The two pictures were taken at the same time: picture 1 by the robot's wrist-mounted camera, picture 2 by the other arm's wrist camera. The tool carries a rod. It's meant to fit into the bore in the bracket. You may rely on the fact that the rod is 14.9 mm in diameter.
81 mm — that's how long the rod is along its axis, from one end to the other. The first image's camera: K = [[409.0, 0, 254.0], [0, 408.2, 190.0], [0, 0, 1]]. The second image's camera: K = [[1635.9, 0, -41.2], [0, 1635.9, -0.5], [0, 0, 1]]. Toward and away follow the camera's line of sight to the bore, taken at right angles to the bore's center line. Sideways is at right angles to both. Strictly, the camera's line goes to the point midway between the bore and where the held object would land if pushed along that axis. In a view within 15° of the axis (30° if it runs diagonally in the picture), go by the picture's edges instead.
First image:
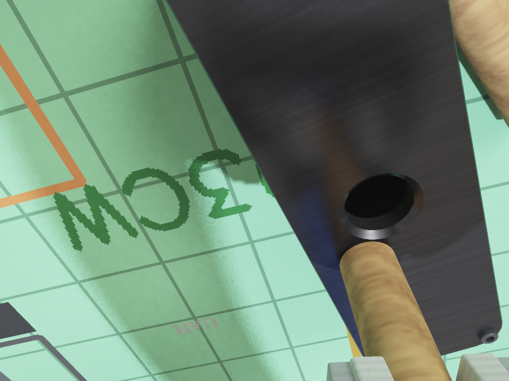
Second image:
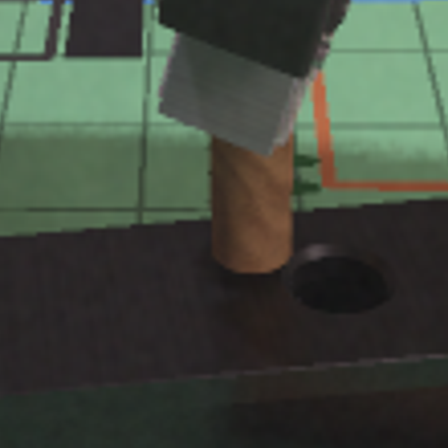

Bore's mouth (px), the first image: (381, 208)
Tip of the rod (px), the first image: (366, 259)
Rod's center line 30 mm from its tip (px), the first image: (404, 362)
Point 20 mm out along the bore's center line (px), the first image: (409, 267)
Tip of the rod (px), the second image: (250, 252)
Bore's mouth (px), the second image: (338, 277)
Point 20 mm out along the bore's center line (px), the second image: (341, 188)
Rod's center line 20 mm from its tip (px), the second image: (251, 164)
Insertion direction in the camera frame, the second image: [0.08, 0.88, 0.46]
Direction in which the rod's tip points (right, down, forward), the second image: [0.08, 0.88, 0.46]
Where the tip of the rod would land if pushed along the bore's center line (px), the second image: (250, 257)
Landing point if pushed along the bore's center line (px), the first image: (365, 256)

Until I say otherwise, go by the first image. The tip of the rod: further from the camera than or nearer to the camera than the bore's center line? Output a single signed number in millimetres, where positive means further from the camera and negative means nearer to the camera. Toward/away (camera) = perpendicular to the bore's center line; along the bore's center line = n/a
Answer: 14.6

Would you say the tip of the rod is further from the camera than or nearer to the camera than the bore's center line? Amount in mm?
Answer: Further, 14.6 mm

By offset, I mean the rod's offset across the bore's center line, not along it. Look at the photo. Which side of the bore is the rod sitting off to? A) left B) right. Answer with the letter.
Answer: A

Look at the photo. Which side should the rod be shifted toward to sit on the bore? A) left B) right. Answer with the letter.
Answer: B

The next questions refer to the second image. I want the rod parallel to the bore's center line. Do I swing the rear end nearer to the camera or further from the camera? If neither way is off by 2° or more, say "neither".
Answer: neither
